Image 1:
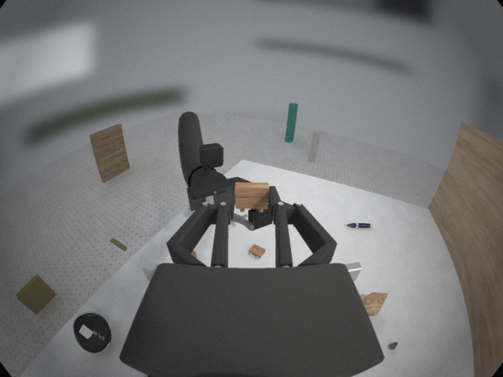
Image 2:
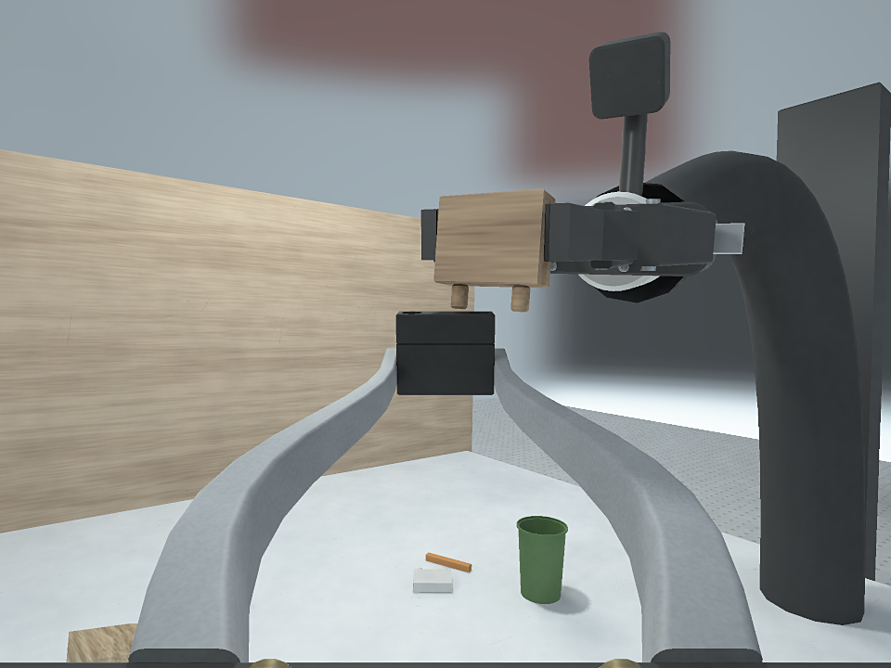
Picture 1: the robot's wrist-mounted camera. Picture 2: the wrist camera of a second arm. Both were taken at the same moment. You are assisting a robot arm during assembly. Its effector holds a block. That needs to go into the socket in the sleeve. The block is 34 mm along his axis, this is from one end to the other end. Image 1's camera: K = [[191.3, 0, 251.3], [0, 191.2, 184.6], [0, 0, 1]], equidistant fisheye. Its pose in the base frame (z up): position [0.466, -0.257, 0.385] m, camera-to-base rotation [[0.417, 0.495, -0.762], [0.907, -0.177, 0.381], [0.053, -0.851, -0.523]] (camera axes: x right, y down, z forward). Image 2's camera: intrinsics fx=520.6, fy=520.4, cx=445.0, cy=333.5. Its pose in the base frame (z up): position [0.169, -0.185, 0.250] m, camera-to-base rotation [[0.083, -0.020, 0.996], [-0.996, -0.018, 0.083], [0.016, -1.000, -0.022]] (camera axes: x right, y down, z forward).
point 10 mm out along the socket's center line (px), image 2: [445, 278]
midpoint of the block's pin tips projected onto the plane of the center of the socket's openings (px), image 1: [251, 211]
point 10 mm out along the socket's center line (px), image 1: [261, 200]
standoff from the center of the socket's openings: 0.6 mm
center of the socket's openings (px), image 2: [445, 312]
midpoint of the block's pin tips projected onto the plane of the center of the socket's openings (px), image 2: [488, 312]
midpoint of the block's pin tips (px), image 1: [251, 211]
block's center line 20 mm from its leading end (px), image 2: [493, 242]
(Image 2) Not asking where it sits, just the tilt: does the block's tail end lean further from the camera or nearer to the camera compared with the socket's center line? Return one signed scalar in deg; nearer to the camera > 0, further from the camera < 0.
-9
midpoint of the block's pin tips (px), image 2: [488, 310]
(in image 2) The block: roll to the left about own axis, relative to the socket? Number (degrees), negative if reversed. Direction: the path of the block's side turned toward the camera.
30
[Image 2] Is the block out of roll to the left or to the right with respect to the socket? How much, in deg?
30° left
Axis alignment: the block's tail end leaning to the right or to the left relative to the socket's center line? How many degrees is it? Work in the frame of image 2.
4° right
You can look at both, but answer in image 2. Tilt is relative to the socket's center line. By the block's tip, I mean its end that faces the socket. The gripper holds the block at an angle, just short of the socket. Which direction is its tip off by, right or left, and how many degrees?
Left, 4 degrees
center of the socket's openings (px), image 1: [261, 208]
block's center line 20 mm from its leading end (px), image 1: [251, 196]
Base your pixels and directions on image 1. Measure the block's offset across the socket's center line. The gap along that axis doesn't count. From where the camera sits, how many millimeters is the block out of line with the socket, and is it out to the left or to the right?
10.3 mm, to the left
